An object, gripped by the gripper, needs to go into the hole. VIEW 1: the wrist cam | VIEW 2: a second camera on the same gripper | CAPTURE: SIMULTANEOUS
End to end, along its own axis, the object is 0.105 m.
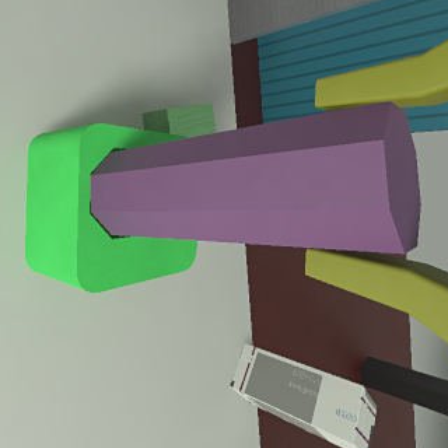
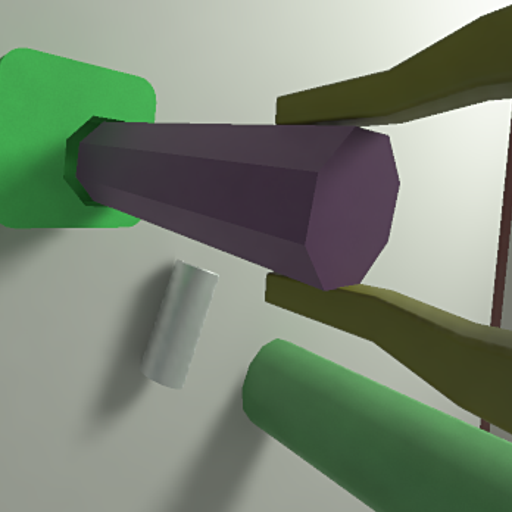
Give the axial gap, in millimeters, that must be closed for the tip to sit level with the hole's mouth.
1.3 mm
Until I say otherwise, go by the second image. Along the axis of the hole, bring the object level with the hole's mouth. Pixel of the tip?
(111, 163)
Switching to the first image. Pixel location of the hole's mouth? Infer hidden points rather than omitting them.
(127, 192)
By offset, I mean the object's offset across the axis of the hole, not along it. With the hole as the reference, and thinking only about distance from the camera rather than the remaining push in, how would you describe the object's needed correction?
Further from the camera
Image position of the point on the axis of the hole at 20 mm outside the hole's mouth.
(159, 194)
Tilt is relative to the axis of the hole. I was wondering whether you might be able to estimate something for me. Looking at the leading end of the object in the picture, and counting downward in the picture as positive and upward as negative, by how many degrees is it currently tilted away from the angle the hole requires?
+4°
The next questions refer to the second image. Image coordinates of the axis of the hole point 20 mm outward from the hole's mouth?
(130, 164)
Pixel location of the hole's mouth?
(105, 162)
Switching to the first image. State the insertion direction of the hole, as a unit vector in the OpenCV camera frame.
[-0.72, 0.02, 0.69]
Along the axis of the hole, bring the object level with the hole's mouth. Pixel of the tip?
(122, 193)
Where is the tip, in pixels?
(124, 193)
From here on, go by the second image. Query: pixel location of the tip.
(112, 163)
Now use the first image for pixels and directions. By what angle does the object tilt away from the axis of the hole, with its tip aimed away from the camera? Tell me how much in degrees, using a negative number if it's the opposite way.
0
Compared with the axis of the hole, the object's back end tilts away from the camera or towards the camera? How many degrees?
0°
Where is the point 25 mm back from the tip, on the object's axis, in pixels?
(165, 190)
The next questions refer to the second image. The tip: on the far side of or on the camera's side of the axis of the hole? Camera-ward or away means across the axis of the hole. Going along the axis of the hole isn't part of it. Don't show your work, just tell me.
far side
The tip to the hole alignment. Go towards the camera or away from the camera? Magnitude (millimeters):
3.0 mm towards
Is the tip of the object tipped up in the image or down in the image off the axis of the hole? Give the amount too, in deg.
4° up
